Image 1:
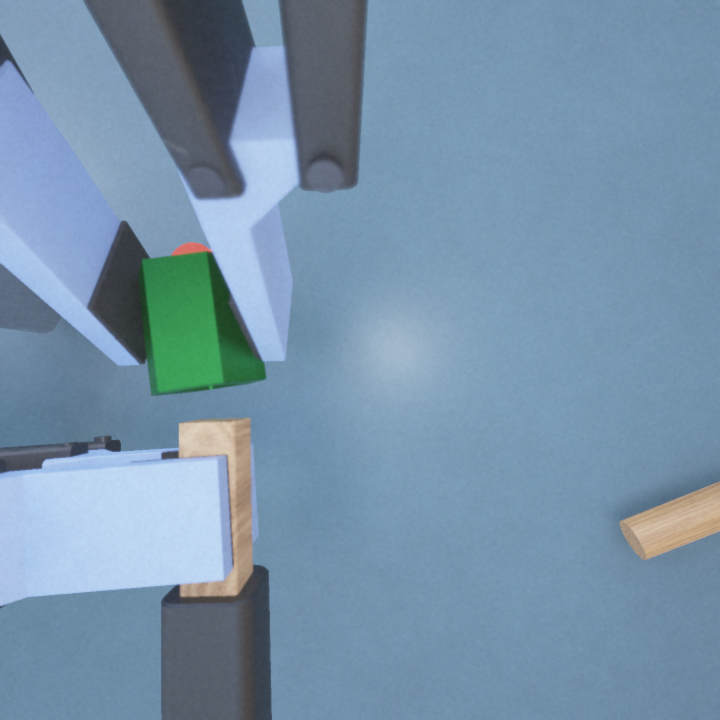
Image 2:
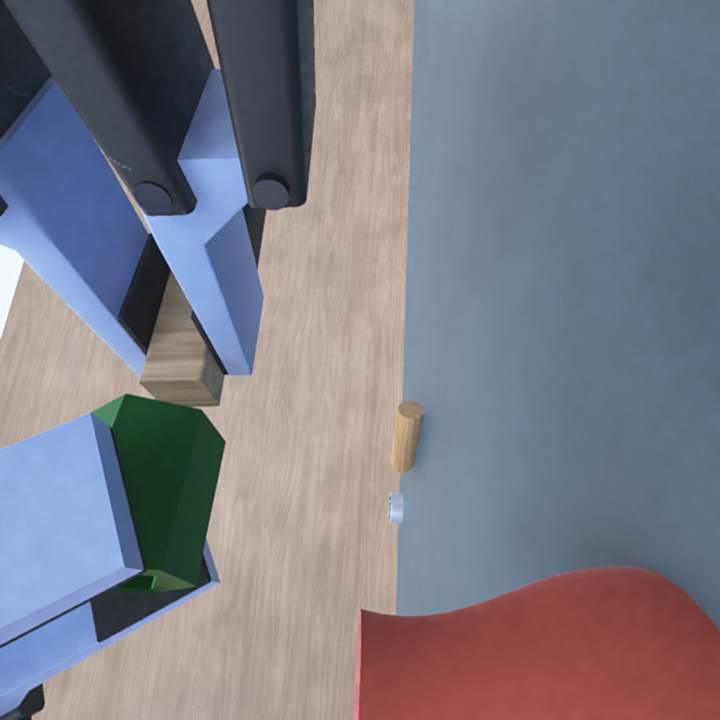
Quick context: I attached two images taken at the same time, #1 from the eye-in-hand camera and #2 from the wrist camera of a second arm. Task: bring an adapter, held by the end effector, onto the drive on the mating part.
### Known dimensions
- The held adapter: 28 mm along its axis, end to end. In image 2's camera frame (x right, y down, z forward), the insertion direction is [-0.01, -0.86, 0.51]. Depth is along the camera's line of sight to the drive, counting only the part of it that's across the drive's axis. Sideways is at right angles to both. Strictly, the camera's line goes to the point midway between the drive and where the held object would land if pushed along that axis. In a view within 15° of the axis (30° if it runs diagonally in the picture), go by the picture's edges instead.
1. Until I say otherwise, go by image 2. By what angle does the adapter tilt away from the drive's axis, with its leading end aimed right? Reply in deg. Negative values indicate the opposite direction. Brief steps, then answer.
Leading end at (159, 427)
10 mm back along its center line: (144, 475)
If it were straight, that would be at (147, 477)
The difference has a component of 3.3 px left
At about 5.83 px/mm, that's 3.3 / 5.83 = 0.6 mm
Its rear end leans asin(0.6 / 10) = 3° that way, so its leading end points right
Answer: 3
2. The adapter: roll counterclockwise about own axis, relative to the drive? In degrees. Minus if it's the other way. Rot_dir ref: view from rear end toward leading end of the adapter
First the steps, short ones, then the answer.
Across its leading end, its midline runs from (91, 414) to (222, 439)
Matched to the drive, that would run from (99, 428) to (221, 427)
So it's rolled about 27° clockwise
Answer: -27
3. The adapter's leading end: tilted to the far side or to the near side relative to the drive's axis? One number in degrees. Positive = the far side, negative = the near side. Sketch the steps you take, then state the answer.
Leading end at (159, 427)
10 mm back along its center line: (144, 475)
If it were straight, that would be at (147, 477)
The difference has a component of 1.3 px to the near side
At about 1.34 px/mm, that's 1.3 / 1.34 = 1.0 mm
Its rear end leans asin(1.0 / 10) = 6° that way, so its leading end points to the far side
Answer: 6
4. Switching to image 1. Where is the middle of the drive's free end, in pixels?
(216, 420)
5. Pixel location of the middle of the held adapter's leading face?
(209, 387)
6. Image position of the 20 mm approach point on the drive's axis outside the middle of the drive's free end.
(215, 335)
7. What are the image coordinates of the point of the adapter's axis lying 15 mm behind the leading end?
(201, 323)
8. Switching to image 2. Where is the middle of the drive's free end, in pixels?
(181, 394)
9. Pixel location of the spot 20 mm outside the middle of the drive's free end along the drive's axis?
(159, 491)
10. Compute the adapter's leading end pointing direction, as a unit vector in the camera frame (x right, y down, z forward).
[0.00, -0.80, 0.60]
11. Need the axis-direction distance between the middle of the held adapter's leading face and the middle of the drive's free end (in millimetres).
7.6
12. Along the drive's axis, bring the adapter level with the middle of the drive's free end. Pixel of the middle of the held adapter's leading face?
(168, 393)
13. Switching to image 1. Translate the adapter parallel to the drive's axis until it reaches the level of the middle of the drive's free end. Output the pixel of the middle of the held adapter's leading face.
(209, 421)
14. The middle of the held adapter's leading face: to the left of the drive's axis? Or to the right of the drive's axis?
left
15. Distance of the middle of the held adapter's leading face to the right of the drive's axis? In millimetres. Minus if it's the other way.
-1.5
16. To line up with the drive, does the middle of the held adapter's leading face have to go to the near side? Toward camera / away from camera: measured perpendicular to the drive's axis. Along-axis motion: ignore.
no
